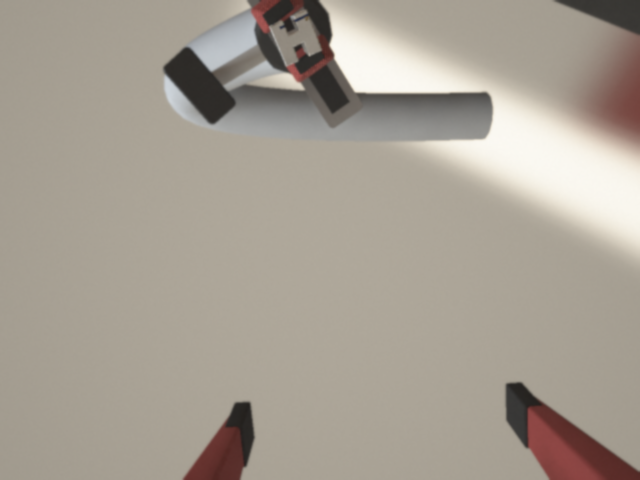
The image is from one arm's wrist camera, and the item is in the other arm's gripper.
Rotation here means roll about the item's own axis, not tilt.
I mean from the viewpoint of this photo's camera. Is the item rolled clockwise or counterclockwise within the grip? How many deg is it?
10.8° clockwise

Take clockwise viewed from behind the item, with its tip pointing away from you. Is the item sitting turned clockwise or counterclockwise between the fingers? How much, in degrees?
10.8° counterclockwise

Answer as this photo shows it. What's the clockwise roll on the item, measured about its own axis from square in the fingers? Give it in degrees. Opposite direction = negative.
10.8

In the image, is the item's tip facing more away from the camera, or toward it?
Toward
